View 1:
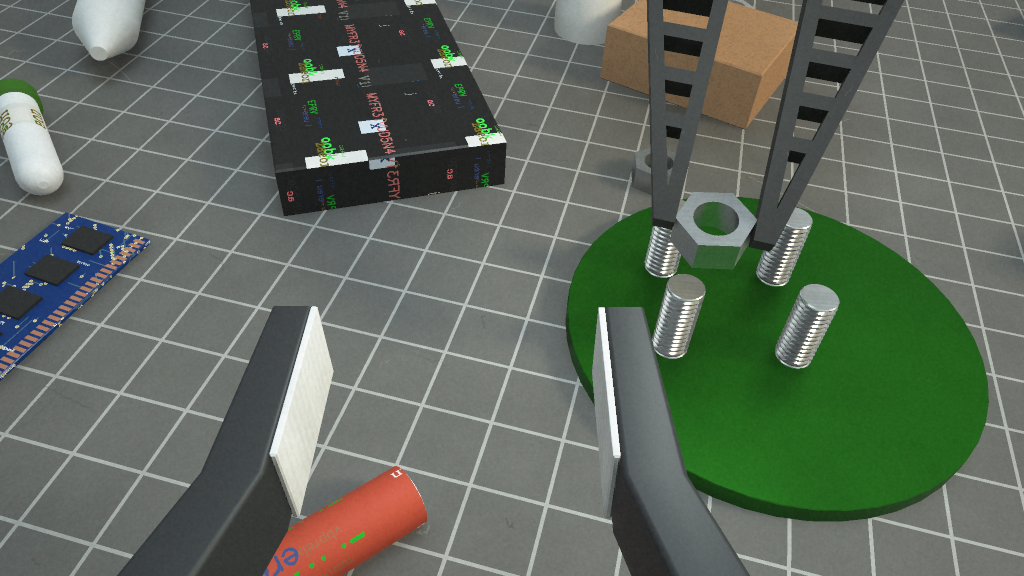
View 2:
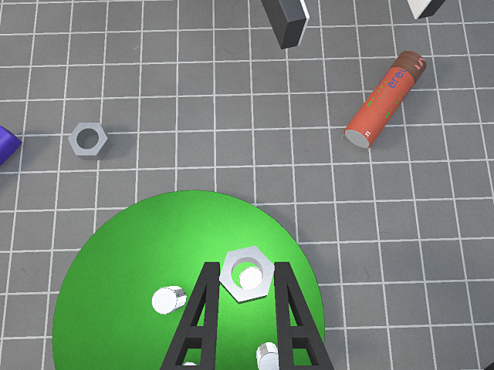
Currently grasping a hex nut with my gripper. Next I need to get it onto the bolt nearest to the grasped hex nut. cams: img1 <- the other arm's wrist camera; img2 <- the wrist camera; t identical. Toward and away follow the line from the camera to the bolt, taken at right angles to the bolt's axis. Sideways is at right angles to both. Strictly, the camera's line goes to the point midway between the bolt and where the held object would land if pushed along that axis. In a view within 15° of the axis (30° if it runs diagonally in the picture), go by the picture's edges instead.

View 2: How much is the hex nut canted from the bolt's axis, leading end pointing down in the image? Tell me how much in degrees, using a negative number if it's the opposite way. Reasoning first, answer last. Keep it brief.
Leading end at [246, 277]
10 mm back along its center line: [247, 272]
If it were straight, that would be at [246, 277]
The difference has a component of 5.2 px up in the image
At about 3.26 px/mm, that's 5.2 / 3.26 = 1.6 mm
Its rear end leans asin(1.6 / 10) = 9° that way, so its leading end points down in the image
Final answer: +9

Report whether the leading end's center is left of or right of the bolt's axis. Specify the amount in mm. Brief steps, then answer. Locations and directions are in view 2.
Leading end at [246, 277], bolt at [252, 280]
Gap along the axis ≈ 16.2 mm
Pushed straight on, it lands at [246, 277]
Its miss has a component of 5.4 px left
Scale that way ≈ 2.65 px/mm
Offset = 5.4 / 2.65 = 2.0 mm
Final answer: 2.0 mm left

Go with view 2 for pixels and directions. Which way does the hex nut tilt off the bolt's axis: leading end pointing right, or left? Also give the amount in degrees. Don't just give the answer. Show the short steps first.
Leading end at [246, 277]
10 mm back along its center line: [247, 272]
If it were straight, that would be at [246, 277]
The difference has a component of 0.7 px right
At about 3.19 px/mm, that's 0.7 / 3.19 = 0.2 mm
Its rear end leans asin(0.2 / 10) = 1° that way, so its leading end points left
Final answer: 1 degree left
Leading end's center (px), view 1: [709, 242]
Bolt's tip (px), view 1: [686, 286]
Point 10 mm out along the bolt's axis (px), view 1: [695, 257]
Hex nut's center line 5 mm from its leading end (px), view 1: [713, 228]
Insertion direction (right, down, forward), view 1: [-0.05, 0.71, 0.71]
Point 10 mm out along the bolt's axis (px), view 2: [252, 280]
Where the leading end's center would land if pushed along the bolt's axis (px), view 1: [694, 290]
